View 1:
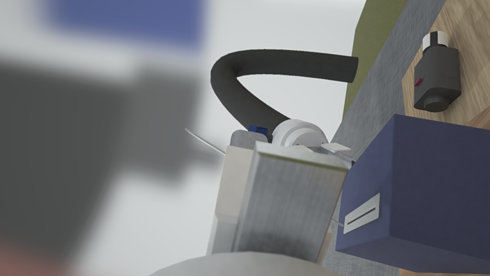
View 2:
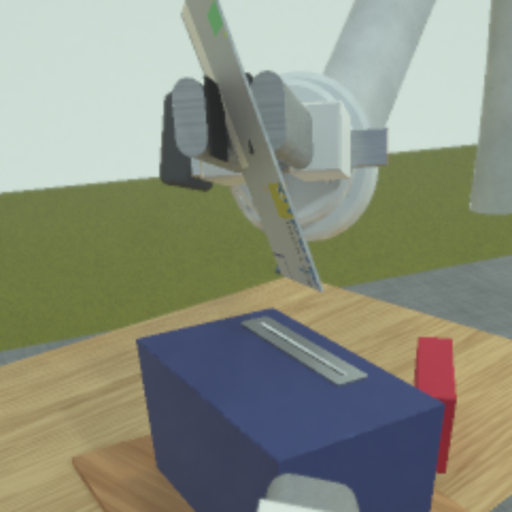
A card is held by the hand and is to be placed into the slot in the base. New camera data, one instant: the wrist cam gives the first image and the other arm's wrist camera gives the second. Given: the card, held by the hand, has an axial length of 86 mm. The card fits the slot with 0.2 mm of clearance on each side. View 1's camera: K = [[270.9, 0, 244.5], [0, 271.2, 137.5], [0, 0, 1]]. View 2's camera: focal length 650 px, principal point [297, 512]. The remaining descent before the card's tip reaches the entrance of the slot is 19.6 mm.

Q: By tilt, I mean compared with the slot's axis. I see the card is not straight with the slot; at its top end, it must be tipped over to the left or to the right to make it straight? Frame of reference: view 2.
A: It must be tipped to the right.
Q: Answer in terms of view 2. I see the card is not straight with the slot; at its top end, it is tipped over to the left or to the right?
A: It is tipped to the left.
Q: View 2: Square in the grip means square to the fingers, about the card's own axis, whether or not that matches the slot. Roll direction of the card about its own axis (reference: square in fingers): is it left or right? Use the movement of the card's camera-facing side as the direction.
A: Right
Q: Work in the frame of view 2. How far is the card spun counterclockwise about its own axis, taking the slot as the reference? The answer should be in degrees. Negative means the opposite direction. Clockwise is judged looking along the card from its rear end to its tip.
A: -16
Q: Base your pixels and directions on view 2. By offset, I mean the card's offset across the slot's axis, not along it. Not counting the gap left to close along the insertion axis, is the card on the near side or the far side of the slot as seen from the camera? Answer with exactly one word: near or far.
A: far
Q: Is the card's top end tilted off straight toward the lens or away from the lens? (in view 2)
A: Away from the lens, 6 degrees.
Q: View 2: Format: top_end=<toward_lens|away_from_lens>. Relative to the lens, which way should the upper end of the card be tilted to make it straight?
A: top_end=toward_lens
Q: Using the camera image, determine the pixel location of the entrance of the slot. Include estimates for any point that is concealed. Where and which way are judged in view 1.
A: [358, 216]
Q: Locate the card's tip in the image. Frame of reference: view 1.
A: [324, 215]
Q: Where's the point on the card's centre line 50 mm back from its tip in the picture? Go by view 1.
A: [248, 168]
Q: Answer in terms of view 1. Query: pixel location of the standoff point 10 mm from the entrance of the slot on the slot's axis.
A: [340, 212]
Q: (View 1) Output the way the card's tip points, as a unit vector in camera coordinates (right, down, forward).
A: [0.85, 0.52, -0.02]
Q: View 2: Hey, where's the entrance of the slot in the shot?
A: [298, 346]
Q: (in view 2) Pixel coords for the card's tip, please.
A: [301, 283]
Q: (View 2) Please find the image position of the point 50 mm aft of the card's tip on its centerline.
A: [241, 126]
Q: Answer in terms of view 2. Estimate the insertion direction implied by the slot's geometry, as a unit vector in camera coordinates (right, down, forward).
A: [0.01, 0.80, 0.60]
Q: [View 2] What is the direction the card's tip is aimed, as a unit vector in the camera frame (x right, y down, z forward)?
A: [0.37, 0.80, 0.48]
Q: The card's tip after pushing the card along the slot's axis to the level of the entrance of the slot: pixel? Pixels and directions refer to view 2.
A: [301, 337]
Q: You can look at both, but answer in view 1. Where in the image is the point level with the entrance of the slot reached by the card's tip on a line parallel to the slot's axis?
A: [361, 224]
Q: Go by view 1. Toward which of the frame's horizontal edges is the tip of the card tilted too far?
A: Toward the bottom edge
